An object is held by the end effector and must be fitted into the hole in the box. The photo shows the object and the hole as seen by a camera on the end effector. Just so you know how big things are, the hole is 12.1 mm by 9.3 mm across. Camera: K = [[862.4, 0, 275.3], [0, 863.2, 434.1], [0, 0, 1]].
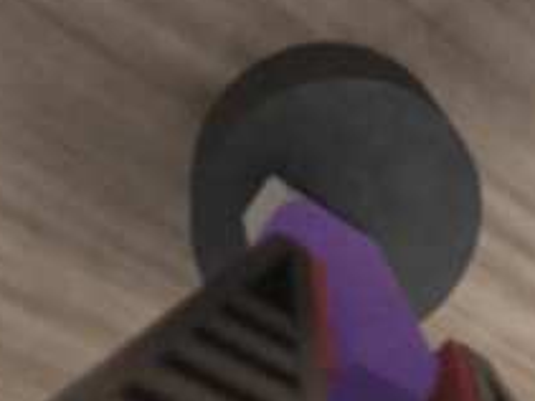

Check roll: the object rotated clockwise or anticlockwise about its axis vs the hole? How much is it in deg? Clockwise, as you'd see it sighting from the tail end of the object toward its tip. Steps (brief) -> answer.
Across its tip, its midline runs from (274, 244) to (311, 191)
Matched to the hole, that would run from (273, 244) to (312, 191)
So it's rolled about 2° anticlockwise
Final answer: anticlockwise, 2°
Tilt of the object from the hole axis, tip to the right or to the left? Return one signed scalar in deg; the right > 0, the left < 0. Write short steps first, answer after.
Tip at (292, 218)
30 mm back along its center line: (329, 324)
If it were straight, that would be at (318, 333)
The difference has a component of 13.3 px to the right
At about 9.45 px/mm, that's 13.3 / 9.45 = 1.4 mm
Its tail end leans asin(1.4 / 30) = 3° that way, so its tip points to the left
Final answer: -3
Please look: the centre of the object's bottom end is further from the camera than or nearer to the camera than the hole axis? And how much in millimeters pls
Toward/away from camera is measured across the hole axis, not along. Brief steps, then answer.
Tip at (292, 218), hole at (317, 229)
Gap along the axis ≈ 2.2 mm
Pushed straight in, it lands at (291, 211)
Its miss has a component of 24.3 px nearer to the camera
Scale that way ≈ 6.82 px/mm
Offset = 24.3 / 6.82 = 3.6 mm
Final answer: nearer, 3.6 mm
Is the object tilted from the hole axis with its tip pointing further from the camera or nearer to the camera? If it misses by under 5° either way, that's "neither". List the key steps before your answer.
Tip at (292, 218)
30 mm back along its center line: (329, 324)
If it were straight, that would be at (318, 333)
The difference has a component of 6.2 px nearer to the camera
At about 8.08 px/mm, that's 6.2 / 8.08 = 0.8 mm
Its tail end leans asin(0.8 / 30) = 2° that way, so its tip points further from the camera
Final answer: neither
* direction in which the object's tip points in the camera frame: [-0.11, -0.58, 0.81]
